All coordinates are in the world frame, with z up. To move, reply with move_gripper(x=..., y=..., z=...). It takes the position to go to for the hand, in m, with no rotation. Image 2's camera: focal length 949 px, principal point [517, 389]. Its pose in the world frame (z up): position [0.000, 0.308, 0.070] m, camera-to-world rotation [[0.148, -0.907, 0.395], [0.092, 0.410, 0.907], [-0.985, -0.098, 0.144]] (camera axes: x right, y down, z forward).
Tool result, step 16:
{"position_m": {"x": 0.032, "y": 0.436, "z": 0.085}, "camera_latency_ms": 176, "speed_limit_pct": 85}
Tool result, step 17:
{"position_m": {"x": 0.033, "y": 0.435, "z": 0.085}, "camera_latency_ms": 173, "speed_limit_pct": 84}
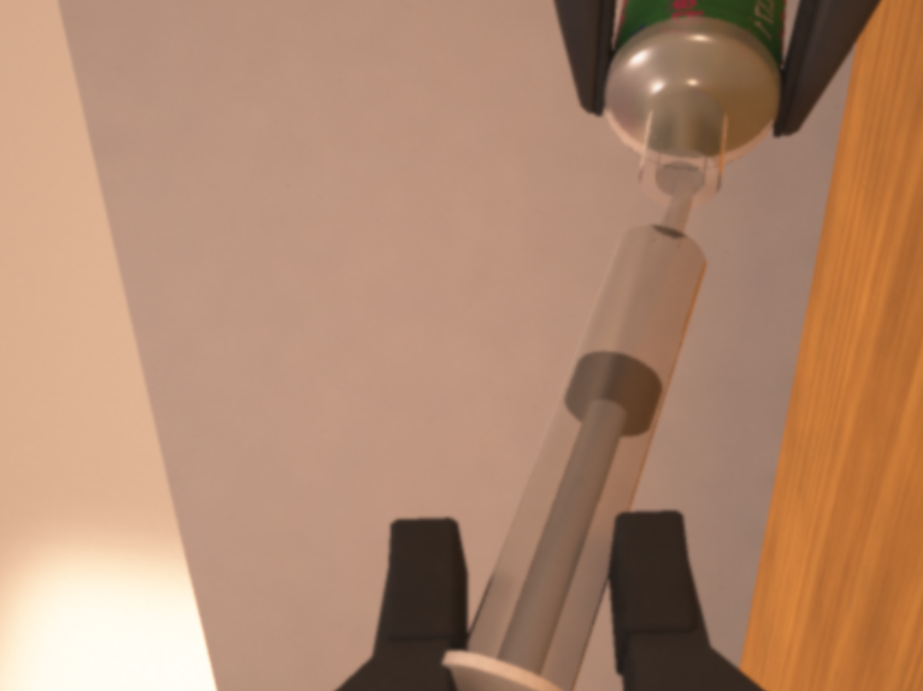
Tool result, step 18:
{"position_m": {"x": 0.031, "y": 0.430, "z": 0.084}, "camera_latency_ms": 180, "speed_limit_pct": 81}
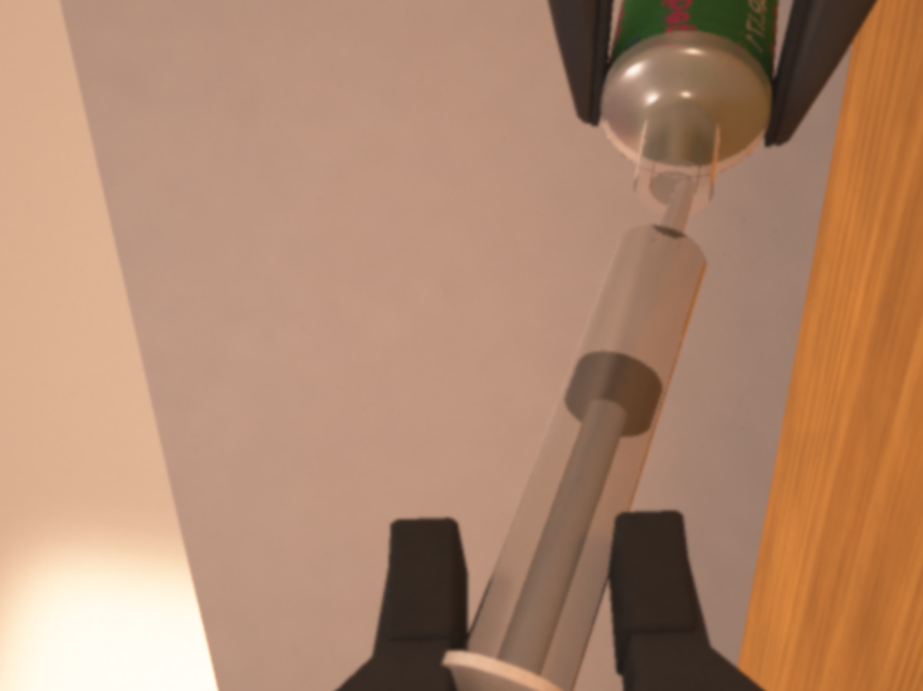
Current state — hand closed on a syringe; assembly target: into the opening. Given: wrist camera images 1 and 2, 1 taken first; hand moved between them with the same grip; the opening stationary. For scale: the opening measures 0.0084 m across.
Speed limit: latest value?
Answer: 81%
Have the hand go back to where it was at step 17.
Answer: move_gripper(x=0.033, y=0.435, z=0.085)
